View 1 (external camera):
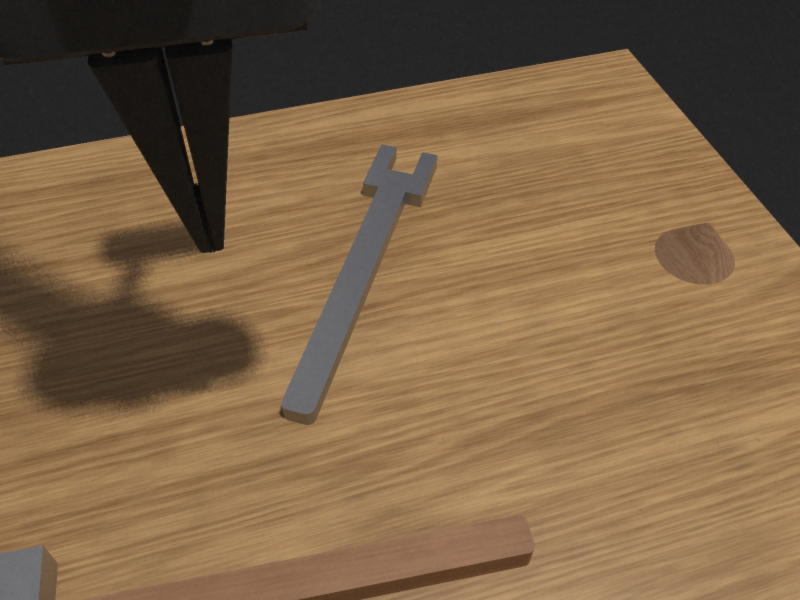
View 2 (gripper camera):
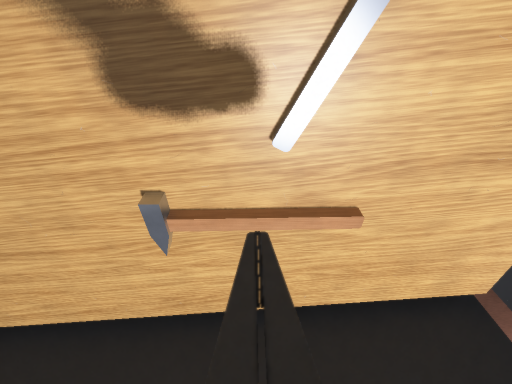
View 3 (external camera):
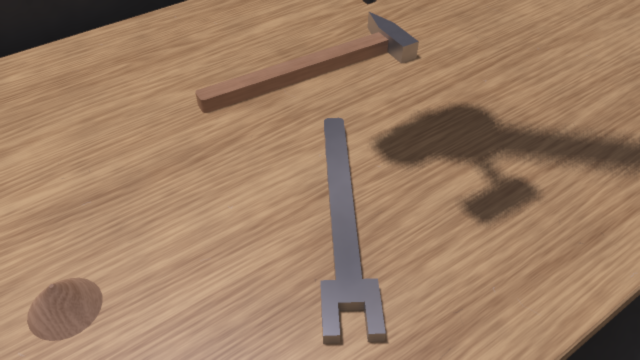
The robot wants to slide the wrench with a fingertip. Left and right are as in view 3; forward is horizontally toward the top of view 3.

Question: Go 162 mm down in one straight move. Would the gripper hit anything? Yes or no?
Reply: Yes
